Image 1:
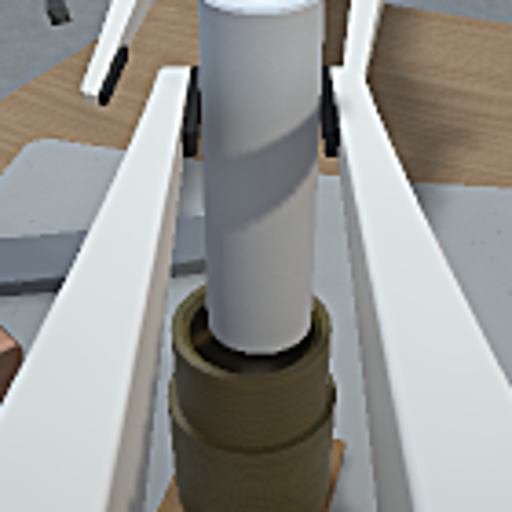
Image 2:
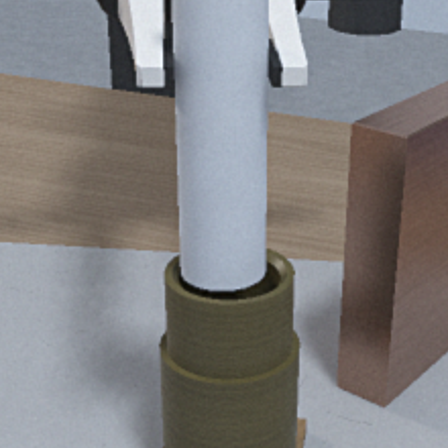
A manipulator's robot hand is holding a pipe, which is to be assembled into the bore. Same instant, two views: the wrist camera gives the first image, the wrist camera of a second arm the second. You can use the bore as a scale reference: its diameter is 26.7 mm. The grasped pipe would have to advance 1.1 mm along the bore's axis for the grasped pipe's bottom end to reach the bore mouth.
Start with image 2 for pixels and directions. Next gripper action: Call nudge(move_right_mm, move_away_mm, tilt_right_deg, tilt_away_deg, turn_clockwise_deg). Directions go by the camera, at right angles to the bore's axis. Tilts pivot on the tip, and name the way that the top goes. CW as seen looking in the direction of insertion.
nudge(1.7, 1.2, 0, 0, 0)

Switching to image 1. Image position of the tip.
(259, 318)

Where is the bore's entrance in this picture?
(251, 325)

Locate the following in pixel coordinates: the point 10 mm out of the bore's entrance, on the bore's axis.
(251, 291)

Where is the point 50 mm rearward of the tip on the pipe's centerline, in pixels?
(260, 122)

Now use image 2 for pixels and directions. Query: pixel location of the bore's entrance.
(229, 271)

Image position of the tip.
(223, 270)

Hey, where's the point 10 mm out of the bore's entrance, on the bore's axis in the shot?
(229, 237)

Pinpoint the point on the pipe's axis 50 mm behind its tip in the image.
(221, 81)

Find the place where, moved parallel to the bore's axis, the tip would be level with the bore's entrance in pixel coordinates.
(223, 273)

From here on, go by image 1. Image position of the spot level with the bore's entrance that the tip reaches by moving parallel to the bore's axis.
(259, 321)
